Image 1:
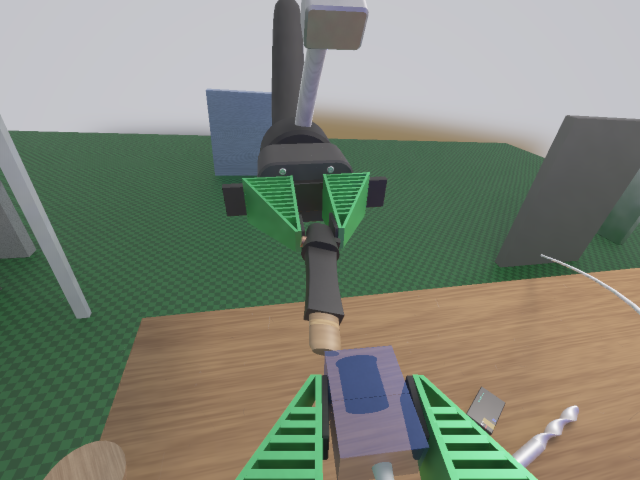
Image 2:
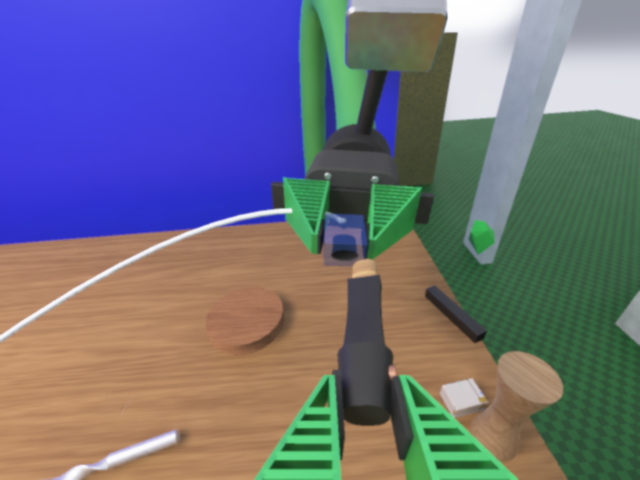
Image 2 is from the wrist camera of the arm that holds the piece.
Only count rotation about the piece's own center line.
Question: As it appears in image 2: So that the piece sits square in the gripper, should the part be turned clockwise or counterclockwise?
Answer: Clockwise
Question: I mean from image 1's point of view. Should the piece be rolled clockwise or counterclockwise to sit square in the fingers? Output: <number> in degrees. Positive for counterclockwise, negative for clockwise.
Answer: +16
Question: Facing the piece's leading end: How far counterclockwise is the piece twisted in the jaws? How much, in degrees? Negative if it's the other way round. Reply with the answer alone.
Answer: -16
